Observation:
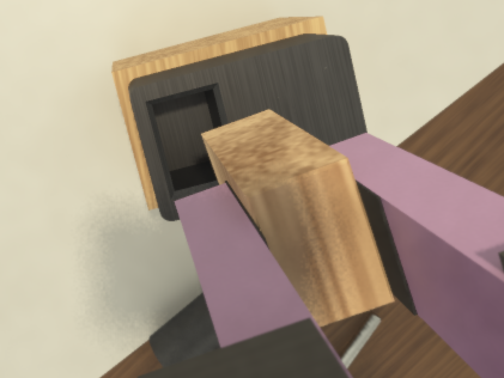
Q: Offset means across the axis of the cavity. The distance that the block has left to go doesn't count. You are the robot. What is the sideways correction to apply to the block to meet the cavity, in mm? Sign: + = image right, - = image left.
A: -12.4 mm
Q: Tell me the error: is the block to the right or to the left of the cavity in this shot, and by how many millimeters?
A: To the right, 12.4 millimeters
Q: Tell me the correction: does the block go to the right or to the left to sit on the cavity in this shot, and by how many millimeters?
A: To the left, 12.4 millimeters
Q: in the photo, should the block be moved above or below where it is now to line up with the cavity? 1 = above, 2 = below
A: 1
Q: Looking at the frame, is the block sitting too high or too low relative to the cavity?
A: Too low
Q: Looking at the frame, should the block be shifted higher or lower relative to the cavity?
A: Higher
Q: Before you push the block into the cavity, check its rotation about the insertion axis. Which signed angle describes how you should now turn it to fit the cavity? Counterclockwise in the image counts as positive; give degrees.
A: -6°
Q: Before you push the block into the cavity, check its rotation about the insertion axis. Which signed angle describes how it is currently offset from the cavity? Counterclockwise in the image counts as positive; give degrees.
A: +6°
